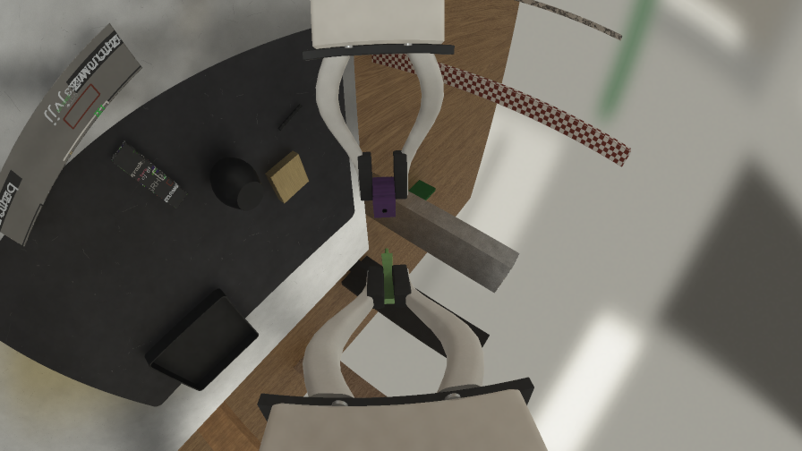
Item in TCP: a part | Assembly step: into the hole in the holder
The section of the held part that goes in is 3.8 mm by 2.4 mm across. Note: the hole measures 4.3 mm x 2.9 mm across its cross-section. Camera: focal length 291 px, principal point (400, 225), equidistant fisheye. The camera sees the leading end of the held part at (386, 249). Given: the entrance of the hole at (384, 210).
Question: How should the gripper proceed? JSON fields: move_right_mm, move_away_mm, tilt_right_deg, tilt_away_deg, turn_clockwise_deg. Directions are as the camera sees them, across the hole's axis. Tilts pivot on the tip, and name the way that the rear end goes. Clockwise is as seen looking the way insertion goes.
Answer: {"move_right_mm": 0.0, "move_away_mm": 0.0, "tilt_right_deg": 0, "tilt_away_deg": 0, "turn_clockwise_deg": 0}
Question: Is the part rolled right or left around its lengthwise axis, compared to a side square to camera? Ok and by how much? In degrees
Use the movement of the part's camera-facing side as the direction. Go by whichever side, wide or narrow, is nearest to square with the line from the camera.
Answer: Unclear from this view: probably between 17 degrees left and 57 degrees right. I'd look again from closer, or from another side.
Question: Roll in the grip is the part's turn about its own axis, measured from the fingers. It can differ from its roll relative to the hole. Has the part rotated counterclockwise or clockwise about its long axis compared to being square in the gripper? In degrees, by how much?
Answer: Unclear from this view: probably between 30 degrees clockwise and 44 degrees counterclockwise. I'd look again from closer, or from another side.
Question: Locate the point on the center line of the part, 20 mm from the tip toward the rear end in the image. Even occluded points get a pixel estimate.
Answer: (388, 278)
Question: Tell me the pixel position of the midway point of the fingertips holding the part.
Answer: (387, 271)
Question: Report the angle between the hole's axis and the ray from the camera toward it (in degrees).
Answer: 56
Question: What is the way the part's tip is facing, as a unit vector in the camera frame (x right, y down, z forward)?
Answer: [-0.07, -0.85, 0.52]
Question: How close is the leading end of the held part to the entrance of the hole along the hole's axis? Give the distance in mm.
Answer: 29 mm
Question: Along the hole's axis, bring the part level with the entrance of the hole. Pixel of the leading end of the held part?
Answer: (384, 210)
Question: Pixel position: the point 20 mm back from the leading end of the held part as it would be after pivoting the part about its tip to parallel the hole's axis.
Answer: (388, 278)
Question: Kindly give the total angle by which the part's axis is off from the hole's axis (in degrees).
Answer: 0
